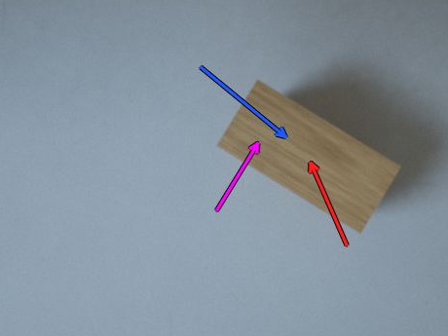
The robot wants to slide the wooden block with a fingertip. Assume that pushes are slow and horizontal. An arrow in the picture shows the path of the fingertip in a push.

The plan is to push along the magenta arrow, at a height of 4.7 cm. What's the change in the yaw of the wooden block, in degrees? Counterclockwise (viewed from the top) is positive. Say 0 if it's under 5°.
-21

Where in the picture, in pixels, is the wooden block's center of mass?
[308, 158]

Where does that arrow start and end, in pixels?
From [216, 209] to [257, 143]
